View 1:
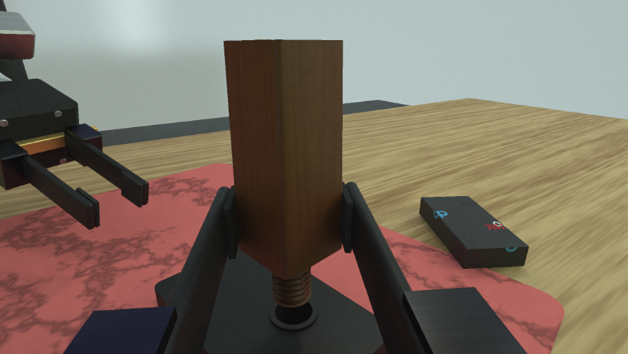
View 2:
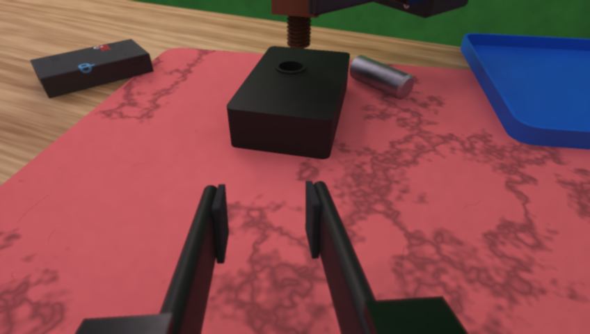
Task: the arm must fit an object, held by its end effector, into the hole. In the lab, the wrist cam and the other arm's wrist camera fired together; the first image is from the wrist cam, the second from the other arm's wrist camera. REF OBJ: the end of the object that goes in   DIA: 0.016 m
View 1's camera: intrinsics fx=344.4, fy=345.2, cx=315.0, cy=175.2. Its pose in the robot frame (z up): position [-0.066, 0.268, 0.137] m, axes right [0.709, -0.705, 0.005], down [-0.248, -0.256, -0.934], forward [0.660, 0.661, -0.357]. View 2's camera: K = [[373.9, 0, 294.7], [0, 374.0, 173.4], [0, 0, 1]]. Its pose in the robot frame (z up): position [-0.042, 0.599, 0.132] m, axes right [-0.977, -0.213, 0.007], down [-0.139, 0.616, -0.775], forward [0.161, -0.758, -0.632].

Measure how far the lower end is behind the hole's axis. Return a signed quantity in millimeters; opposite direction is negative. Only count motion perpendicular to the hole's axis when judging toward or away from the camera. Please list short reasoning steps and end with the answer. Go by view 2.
View 2: lower end at [298, 44], hole at [290, 66]
View 1: lower end at [292, 295], hole at [293, 310]
Let g be the gap along the axis, d the offset away from view 2's camera, and s the offset to the right in view 2
s ≈ 5.3 mm
In view 2 it looks 13.7 mm out along the axis: 0.92 g + 0.39 d = 13.7
In view 1 it looks -0.5 mm across the axis (right is positive): 0.8 d - 0.61 s = -0.5
Solving: g = 13.4 mm, d = 3.4 mm
Final answer: +3.4
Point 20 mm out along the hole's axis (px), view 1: [292, 272]
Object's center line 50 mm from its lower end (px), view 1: [288, 181]
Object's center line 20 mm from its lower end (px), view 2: [299, 13]
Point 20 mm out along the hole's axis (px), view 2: [290, 36]
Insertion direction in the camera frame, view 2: [-0.01, 0.78, 0.63]
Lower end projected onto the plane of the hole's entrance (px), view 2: [298, 64]
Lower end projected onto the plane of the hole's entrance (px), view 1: [292, 321]

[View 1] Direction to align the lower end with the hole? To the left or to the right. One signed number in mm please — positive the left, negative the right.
-0.5
